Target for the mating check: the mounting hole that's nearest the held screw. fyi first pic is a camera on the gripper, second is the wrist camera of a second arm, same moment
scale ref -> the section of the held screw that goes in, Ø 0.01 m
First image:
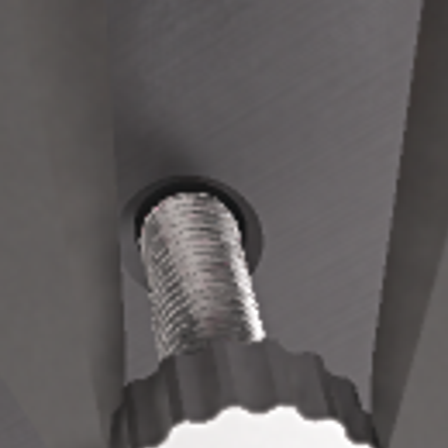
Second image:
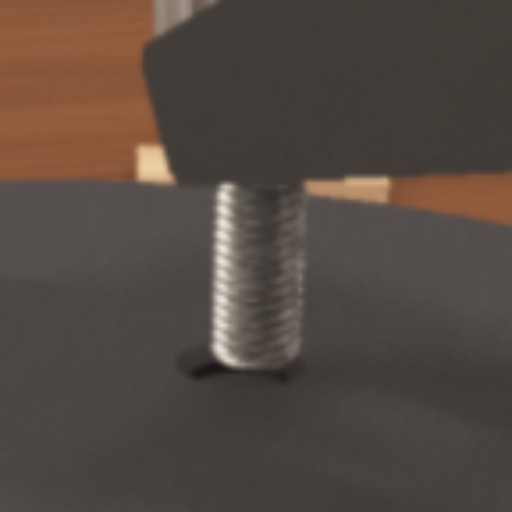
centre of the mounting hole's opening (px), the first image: [189, 240]
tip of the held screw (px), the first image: [188, 235]
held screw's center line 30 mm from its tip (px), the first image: [222, 405]
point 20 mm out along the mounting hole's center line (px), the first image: [179, 363]
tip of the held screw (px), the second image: [255, 350]
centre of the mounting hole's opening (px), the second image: [240, 364]
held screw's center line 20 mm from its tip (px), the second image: [261, 192]
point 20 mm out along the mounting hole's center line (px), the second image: [251, 197]
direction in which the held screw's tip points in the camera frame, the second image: [0.08, 0.80, 0.59]
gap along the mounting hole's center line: 2.3 mm
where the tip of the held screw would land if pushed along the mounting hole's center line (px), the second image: [254, 369]
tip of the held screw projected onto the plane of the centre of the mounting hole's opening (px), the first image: [189, 222]
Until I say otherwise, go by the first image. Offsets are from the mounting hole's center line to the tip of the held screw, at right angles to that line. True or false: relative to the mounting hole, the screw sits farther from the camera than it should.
False
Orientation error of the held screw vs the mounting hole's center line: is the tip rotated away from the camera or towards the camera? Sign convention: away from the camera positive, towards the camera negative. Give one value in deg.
6
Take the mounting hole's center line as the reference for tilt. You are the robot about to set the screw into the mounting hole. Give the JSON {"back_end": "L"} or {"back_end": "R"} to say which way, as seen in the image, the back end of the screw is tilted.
{"back_end": "R"}
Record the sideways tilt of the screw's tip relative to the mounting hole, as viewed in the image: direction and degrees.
Left, 8°
